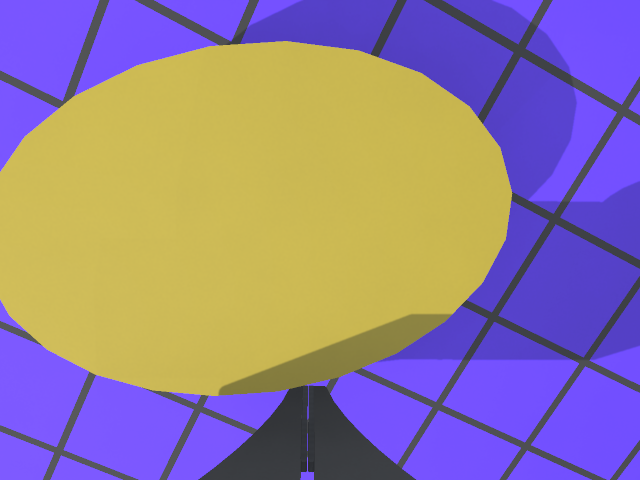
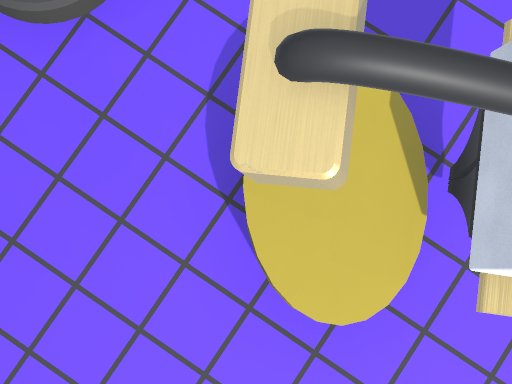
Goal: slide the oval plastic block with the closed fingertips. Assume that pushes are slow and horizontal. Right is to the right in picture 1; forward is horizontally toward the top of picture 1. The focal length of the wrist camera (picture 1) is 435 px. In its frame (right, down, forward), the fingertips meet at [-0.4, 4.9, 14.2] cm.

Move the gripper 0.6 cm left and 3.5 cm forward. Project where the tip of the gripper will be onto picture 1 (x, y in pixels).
[288, 287]

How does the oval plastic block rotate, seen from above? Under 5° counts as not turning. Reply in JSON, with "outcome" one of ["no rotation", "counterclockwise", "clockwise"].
{"outcome": "no rotation"}

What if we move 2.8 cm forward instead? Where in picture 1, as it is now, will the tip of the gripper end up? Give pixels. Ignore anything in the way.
[307, 311]

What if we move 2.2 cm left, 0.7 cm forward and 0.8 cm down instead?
[243, 357]
